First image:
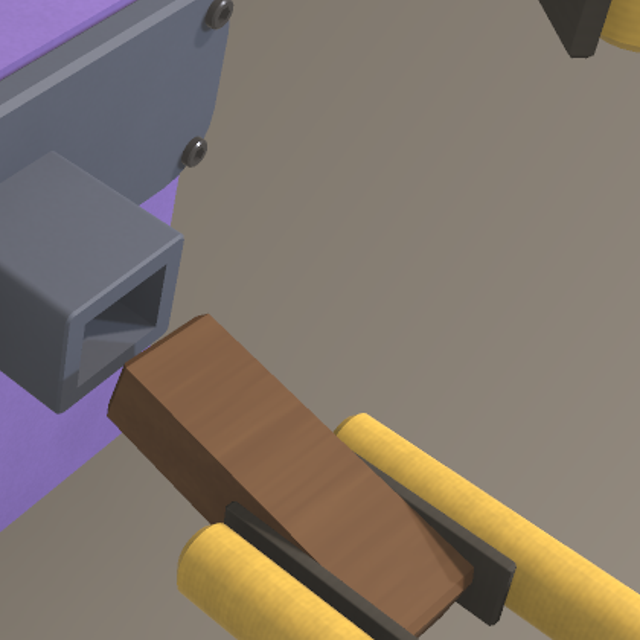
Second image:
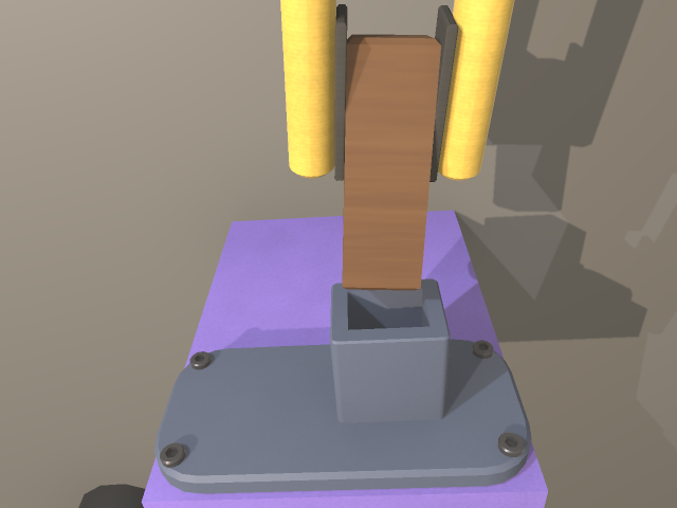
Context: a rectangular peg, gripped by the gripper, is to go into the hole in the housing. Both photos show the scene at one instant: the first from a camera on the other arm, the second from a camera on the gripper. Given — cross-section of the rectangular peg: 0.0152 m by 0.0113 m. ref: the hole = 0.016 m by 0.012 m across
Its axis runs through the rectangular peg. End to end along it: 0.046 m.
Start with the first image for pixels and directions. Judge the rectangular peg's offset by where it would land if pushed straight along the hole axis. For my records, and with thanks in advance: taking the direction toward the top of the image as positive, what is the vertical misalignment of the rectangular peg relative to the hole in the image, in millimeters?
-1.3 mm

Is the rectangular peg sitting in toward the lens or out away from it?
out

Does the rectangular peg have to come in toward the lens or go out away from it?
in

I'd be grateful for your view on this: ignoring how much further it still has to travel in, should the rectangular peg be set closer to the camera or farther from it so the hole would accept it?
closer

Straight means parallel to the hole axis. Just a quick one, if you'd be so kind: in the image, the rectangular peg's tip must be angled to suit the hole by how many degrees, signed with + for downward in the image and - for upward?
+9°

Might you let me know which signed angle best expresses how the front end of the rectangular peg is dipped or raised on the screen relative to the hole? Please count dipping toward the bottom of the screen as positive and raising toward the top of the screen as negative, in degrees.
-9°

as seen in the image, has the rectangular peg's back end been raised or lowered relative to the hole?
it's been lowered.

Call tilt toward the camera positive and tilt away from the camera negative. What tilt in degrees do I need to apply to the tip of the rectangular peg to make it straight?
-5°
